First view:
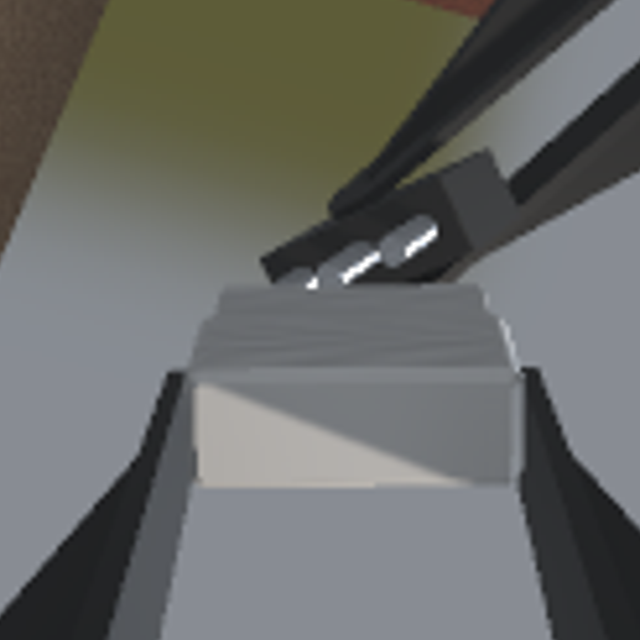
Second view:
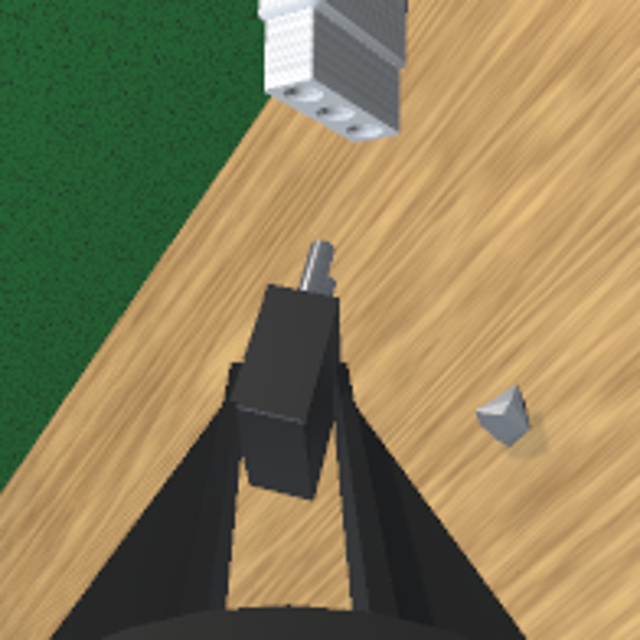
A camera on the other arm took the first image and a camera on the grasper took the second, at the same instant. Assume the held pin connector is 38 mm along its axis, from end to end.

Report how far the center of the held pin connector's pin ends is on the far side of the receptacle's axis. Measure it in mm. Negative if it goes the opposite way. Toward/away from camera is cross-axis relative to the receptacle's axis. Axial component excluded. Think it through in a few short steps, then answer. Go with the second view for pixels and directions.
The second view: leading end at [324, 280], receptacle at [335, 113]
The first view: leading end at [328, 278], receptacle at [352, 326]
Let g be the gap along the axis, d the offset away from the second view's camera, and s the offset to the right in the second view
s ≈ -1.7 mm
In the second view it looks 33.2 mm out along the axis: 0.93 g + 0.36 d = 33.2
In the first view it looks -3.6 mm across the axis (right is positive): -0.85 d - 0.53 s = -3.6
Solving: g = 33.6 mm, d = 5.3 mm
So: 5.3
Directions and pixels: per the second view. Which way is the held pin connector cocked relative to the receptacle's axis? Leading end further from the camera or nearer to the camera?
further
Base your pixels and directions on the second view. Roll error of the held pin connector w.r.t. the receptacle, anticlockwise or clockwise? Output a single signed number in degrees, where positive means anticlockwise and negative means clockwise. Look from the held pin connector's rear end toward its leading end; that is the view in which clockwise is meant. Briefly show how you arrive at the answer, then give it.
Across its leading end, its midline runs from [314, 278] to [335, 282]
Matched to the receptacle, that would run from [315, 281] to [334, 280]
So it's rolled about 27° clockwise
So: -27
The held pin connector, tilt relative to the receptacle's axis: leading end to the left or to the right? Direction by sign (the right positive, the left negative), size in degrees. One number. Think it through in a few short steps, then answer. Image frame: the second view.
Leading end at [324, 280]
30 mm back along its center line: [285, 417]
If it were straight, that would be at [322, 435]
The difference has a component of 35.9 px to the left
At about 5.36 px/mm, that's 35.9 / 5.36 = 6.7 mm
Its rear end leans asin(6.7 / 30) = 13° that way, so its leading end points to the right
So: 13
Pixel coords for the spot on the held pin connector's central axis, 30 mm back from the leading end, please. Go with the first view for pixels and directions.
[400, 230]
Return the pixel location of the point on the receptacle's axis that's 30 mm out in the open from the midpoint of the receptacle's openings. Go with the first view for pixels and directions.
[351, 259]
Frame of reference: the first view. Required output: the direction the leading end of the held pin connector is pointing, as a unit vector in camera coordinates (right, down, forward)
[-0.41, 0.21, -0.89]
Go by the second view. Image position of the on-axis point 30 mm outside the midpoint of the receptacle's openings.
[333, 258]
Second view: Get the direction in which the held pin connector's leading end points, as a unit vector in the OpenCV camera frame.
[0.27, -0.79, 0.55]
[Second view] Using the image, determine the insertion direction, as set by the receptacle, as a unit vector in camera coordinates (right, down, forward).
[0.03, -0.96, 0.26]
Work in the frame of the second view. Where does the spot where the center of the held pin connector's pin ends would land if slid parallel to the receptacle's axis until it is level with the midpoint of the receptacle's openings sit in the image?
[327, 122]
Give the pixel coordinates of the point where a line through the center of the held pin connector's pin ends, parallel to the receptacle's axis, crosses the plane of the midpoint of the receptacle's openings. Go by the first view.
[326, 355]
